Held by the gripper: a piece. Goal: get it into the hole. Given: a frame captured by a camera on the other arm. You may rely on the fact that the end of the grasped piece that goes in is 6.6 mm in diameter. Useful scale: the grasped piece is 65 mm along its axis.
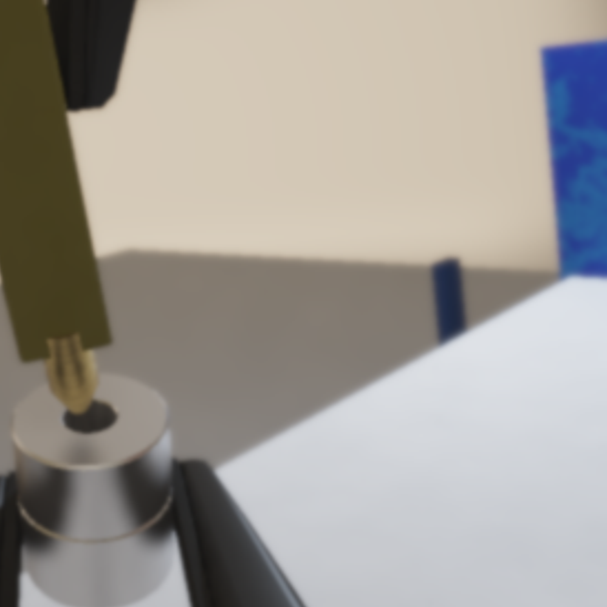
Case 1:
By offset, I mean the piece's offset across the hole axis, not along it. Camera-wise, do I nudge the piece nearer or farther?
farther
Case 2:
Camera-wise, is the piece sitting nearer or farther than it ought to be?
nearer
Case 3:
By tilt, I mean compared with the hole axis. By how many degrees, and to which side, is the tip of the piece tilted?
6.6° to the right
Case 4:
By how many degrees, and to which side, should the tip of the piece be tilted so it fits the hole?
6.6° to the left
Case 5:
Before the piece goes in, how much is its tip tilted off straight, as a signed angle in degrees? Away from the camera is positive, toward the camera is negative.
+3.6°
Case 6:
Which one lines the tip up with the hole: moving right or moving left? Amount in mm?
1.3 mm right
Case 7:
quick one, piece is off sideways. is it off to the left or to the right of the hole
to the left
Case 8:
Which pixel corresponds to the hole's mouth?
(89, 415)
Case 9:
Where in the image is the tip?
(79, 406)
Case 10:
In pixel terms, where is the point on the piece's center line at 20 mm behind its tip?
(51, 279)
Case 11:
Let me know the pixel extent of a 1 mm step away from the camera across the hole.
4.4
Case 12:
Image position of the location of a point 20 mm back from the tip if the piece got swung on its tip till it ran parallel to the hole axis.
(69, 272)
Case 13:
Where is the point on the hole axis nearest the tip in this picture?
(88, 395)
